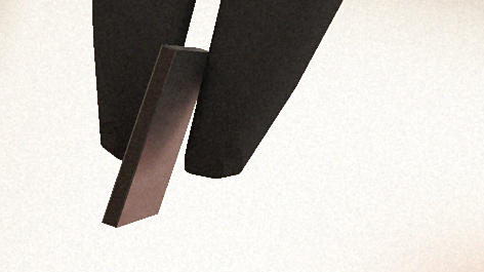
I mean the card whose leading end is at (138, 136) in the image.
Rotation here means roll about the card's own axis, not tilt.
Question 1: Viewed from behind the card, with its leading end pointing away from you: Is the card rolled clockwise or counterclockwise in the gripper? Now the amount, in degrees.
counterclockwise, 8 degrees
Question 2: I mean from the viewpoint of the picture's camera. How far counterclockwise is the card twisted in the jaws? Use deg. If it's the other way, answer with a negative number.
-8
